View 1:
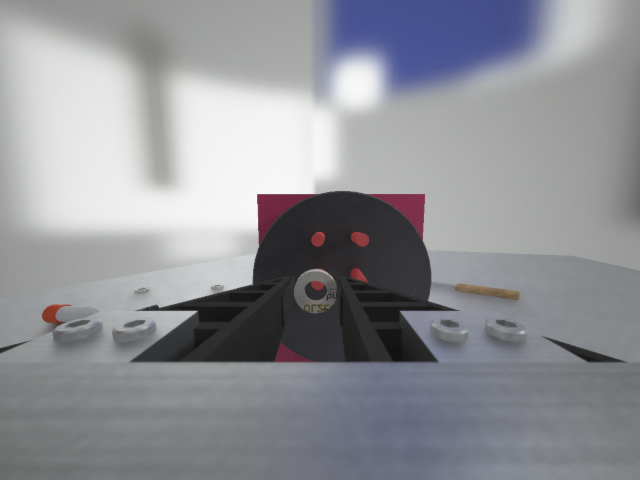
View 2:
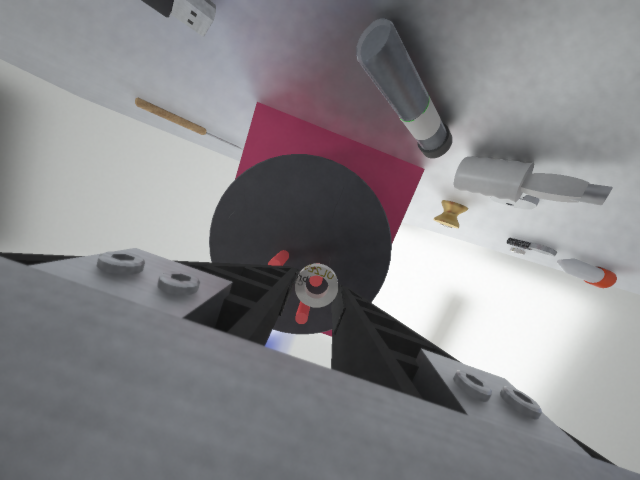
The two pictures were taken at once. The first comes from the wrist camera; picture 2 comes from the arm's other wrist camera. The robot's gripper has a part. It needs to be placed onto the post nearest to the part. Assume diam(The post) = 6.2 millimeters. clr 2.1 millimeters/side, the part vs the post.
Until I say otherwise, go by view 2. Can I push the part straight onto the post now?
Yes. It's lined up and straight, so guide it straight on.
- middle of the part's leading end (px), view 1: (316, 289)
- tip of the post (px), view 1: (317, 283)
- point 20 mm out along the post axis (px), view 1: (316, 296)
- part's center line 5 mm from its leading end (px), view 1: (315, 292)
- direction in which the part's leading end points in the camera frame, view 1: [0.00, -0.13, 0.99]
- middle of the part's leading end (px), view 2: (317, 283)
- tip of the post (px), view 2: (315, 280)
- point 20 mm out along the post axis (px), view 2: (313, 295)
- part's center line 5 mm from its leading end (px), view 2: (316, 287)
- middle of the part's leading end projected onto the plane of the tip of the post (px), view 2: (317, 279)
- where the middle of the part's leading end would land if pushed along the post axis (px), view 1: (316, 285)

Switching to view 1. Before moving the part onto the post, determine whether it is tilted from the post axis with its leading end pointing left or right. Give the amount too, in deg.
0.0°

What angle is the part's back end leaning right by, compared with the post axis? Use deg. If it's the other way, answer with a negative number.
0.0
